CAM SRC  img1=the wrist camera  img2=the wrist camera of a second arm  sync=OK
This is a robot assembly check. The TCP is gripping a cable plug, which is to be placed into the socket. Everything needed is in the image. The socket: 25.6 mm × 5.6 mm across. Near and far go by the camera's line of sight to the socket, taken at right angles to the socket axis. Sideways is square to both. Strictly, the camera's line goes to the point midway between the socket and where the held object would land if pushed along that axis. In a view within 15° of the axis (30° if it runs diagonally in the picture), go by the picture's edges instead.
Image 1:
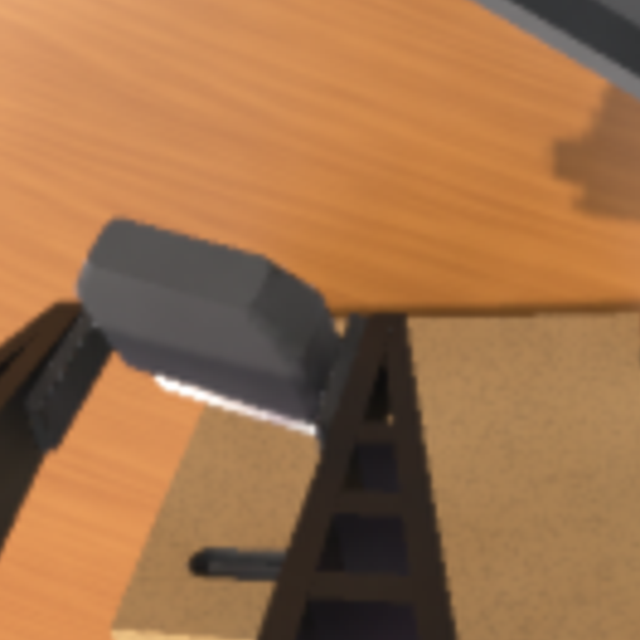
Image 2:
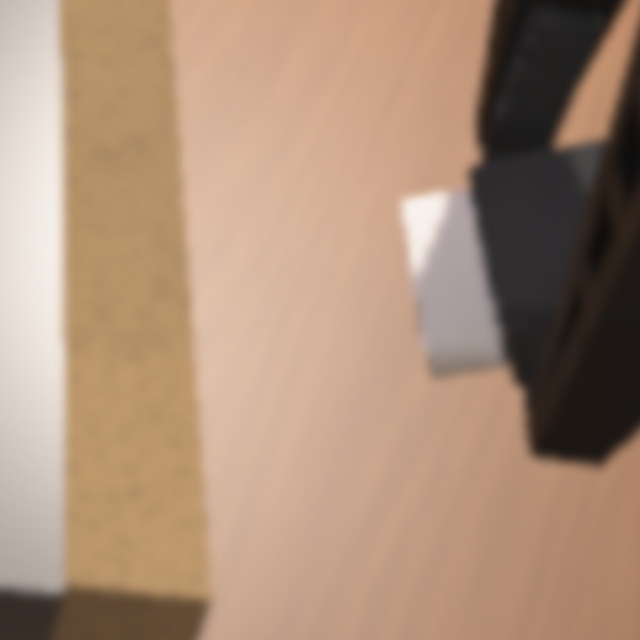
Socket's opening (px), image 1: [283, 566]
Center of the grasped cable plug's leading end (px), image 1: [250, 393]
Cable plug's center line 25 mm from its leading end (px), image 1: [181, 271]
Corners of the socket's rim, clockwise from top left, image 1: [195, 545], [385, 553], [379, 586], [183, 576]
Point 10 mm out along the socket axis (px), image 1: [267, 507]
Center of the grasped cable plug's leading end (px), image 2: [415, 286]
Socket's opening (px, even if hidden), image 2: [155, 233]
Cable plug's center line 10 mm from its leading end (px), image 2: [528, 265]
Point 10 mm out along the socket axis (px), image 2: [266, 245]
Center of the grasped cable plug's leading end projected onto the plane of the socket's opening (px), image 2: [149, 259]
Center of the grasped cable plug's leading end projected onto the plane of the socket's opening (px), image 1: [288, 546]

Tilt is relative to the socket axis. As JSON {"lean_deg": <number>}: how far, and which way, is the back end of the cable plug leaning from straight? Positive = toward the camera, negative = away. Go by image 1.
{"lean_deg": 23}

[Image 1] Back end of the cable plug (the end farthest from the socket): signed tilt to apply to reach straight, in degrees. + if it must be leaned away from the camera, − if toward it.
23°

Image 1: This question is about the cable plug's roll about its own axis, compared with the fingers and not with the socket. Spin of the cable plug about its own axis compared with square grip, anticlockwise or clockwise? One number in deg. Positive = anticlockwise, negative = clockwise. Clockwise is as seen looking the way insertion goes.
-15

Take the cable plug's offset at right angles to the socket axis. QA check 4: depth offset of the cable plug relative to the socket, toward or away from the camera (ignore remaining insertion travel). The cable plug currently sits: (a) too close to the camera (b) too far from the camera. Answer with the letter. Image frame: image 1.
b

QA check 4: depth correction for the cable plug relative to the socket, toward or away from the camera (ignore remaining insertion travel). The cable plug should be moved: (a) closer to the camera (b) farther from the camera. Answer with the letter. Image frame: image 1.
a

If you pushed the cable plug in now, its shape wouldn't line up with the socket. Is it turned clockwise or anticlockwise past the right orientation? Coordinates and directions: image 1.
It's turned clockwise past it.

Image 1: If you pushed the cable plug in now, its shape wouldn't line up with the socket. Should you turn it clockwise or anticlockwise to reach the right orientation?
Turn it anticlockwise.

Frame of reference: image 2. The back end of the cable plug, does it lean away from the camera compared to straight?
No

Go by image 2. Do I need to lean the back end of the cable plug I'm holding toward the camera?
No.
